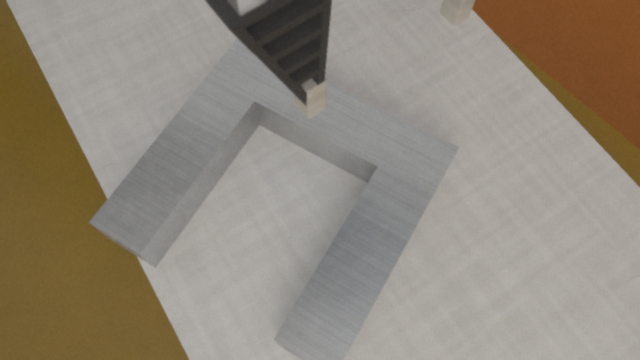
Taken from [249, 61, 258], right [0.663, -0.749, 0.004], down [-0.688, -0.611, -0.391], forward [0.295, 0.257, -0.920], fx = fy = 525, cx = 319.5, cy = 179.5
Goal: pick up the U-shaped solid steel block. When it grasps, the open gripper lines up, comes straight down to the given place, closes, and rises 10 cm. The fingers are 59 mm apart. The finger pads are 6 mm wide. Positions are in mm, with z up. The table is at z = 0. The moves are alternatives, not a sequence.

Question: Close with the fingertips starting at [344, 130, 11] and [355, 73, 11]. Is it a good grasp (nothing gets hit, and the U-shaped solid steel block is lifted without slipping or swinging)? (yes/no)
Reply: no

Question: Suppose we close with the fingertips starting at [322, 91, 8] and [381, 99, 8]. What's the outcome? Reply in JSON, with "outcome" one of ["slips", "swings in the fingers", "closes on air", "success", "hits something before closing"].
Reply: {"outcome": "hits something before closing"}
